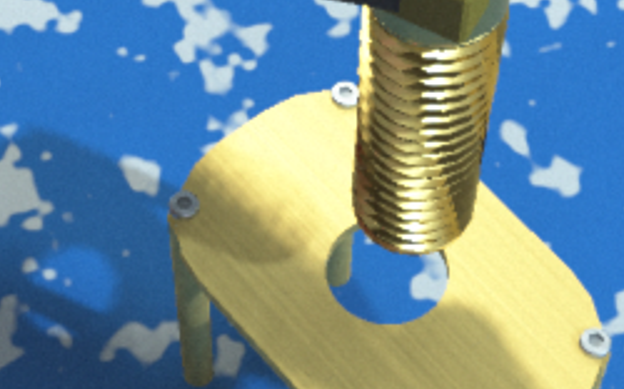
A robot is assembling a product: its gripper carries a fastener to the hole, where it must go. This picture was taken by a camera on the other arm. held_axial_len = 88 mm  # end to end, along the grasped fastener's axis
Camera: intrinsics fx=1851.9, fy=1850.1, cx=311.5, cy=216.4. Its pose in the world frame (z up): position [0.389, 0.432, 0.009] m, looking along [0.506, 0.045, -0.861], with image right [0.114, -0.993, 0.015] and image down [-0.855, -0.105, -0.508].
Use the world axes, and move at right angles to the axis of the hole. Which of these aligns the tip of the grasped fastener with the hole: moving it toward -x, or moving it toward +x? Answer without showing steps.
+x
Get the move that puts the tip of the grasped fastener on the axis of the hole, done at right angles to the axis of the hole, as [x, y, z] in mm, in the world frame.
[0.8, 2.3, 0.0]
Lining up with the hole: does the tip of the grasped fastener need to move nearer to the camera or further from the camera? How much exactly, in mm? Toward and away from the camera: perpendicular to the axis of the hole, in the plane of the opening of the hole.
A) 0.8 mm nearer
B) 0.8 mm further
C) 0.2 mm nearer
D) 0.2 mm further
B
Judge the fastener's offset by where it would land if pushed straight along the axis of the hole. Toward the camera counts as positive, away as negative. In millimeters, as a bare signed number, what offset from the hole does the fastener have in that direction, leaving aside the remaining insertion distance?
0.8
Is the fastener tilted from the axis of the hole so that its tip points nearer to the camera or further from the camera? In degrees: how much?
0°
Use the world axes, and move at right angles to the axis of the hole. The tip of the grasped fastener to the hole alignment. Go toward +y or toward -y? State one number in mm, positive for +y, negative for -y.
2.3
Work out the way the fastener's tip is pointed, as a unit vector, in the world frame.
[0.00, 0.00, -1.00]
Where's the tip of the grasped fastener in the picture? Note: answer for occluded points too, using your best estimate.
(412, 204)
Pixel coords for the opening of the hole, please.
(387, 269)
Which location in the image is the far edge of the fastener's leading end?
(417, 157)
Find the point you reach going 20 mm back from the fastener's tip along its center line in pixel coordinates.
(422, 117)
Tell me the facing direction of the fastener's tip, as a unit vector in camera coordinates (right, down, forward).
[-0.01, 0.51, 0.86]
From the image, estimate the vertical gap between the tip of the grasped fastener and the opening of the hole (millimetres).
19.0
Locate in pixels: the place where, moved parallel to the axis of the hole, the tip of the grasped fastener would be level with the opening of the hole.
(403, 276)
